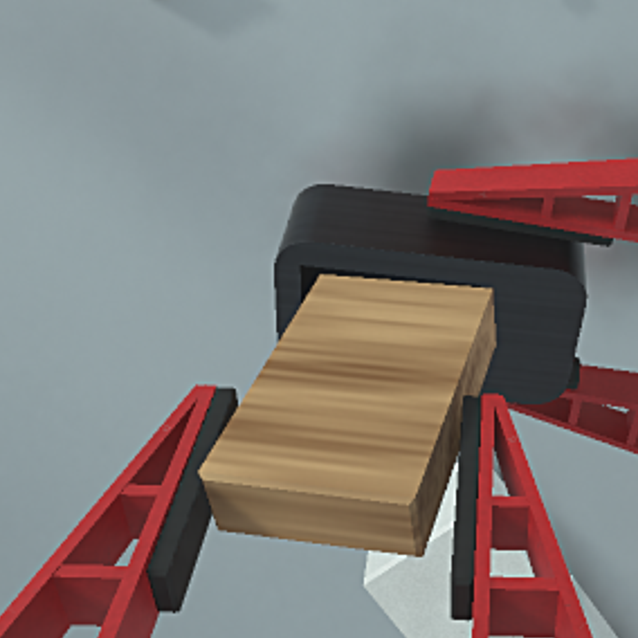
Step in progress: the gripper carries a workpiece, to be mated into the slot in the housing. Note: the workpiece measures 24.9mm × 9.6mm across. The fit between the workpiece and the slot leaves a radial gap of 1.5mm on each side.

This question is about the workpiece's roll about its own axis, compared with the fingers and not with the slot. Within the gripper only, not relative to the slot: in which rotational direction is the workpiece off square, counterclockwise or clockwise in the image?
Counterclockwise
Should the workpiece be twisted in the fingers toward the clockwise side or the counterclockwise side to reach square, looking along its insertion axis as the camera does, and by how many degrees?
the clockwise side, 5 degrees
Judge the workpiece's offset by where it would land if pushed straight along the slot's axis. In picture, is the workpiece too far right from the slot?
Yes
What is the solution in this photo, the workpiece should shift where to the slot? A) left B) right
A
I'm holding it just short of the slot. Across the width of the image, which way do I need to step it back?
To the left.
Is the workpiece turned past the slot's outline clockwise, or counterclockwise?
counterclockwise
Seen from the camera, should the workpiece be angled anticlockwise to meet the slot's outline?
No
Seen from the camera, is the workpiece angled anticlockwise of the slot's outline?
Yes
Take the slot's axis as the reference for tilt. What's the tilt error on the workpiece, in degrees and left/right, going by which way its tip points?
11° right
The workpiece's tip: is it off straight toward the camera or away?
Away, by 2°.
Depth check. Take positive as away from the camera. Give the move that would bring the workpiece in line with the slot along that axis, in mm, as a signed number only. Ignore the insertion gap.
+11.5
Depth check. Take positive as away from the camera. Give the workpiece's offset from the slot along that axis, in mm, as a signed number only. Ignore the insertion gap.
-11.5
